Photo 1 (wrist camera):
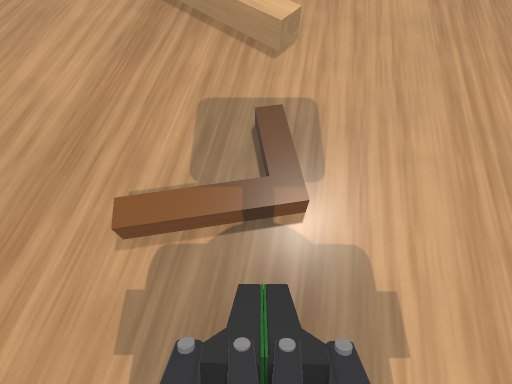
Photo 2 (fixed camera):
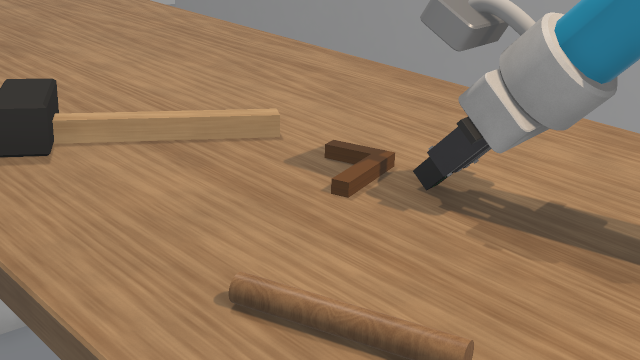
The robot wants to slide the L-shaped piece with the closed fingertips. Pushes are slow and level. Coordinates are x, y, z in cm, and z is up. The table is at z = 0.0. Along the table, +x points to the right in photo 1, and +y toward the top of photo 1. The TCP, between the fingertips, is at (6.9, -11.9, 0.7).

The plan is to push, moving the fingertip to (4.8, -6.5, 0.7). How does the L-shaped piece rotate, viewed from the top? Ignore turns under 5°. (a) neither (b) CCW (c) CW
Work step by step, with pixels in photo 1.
The push goes from (262, 306) to (218, 189).
In photo 1, it goes mostly up.
The center of mass is at (236, 183).
The push's line passes left of the center of mass.
Pushing up, left of the center of mass, turns it clockwise.
Answer: c

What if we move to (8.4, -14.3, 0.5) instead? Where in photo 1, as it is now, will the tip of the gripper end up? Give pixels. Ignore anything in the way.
(305, 379)

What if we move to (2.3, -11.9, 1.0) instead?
(143, 305)
